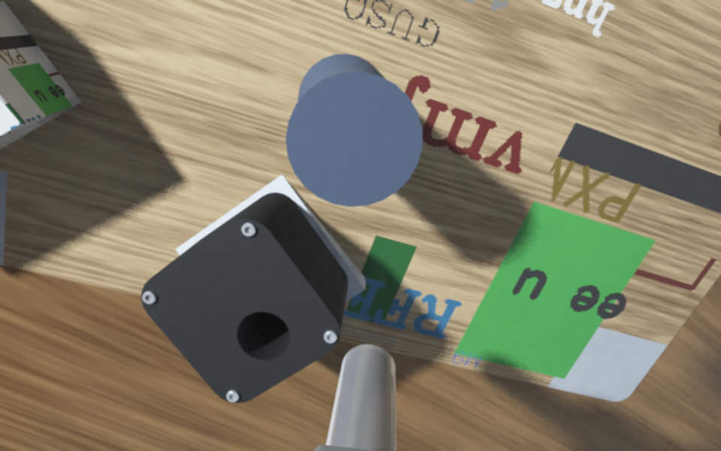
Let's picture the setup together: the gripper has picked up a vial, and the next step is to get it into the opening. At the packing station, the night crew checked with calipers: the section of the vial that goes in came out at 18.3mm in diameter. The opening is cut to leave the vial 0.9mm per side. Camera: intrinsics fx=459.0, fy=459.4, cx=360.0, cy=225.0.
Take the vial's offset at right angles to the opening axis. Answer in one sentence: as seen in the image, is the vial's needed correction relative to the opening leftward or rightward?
Its needed correction is leftward.

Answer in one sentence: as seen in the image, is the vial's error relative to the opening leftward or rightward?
Its error is rightward.

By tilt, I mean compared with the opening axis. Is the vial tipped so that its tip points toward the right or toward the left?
Its tip points toward the right.
